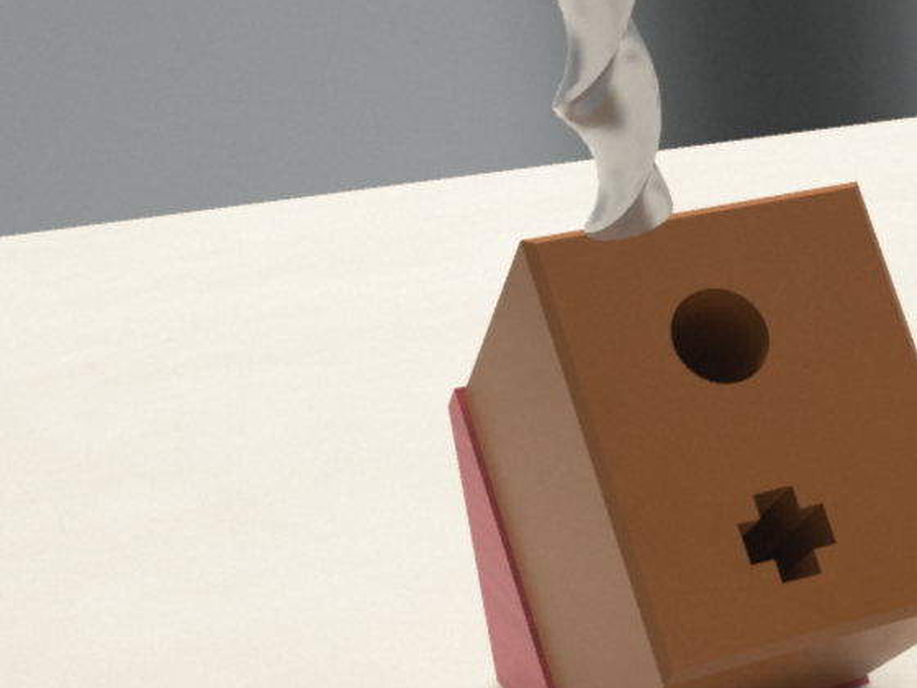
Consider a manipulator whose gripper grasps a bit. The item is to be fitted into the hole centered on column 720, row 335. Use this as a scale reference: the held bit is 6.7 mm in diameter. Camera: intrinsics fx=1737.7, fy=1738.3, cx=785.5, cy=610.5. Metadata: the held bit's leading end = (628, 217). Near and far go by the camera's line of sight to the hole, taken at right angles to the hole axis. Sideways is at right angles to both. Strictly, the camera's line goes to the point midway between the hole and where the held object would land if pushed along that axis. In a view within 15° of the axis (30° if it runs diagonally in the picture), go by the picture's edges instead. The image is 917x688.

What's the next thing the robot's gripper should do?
Tilt the bit's tail end 15° to the right and 9° away from the viewer, pivoting on its leading end. Shift the bit 0.010 m to the right and 0.006 m away from the viewer. Then slide it straight in.

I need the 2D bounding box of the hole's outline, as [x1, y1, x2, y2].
[670, 288, 769, 384]

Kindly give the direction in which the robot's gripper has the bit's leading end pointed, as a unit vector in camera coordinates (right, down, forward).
[0.00, 0.24, 0.97]

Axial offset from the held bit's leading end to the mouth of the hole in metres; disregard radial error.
0.019 m

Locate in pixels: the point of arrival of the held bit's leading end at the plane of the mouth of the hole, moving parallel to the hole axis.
(576, 323)
